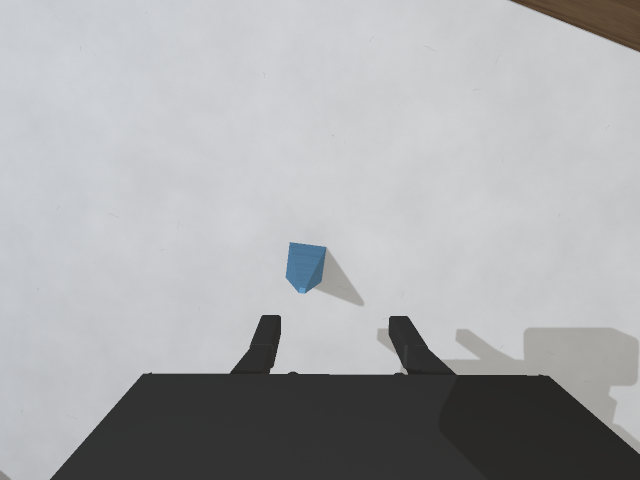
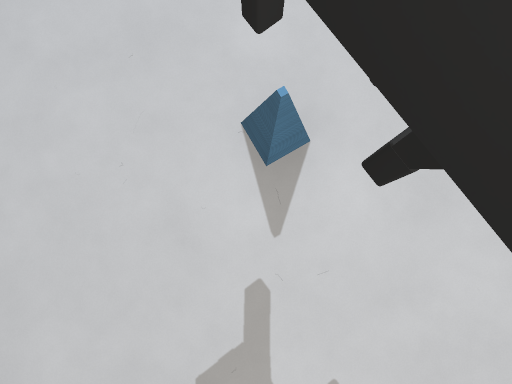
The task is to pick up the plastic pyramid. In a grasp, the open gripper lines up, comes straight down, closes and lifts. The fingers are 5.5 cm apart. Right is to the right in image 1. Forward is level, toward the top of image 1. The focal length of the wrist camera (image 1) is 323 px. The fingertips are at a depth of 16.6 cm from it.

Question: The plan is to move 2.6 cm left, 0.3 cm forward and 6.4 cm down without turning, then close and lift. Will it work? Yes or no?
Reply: Yes
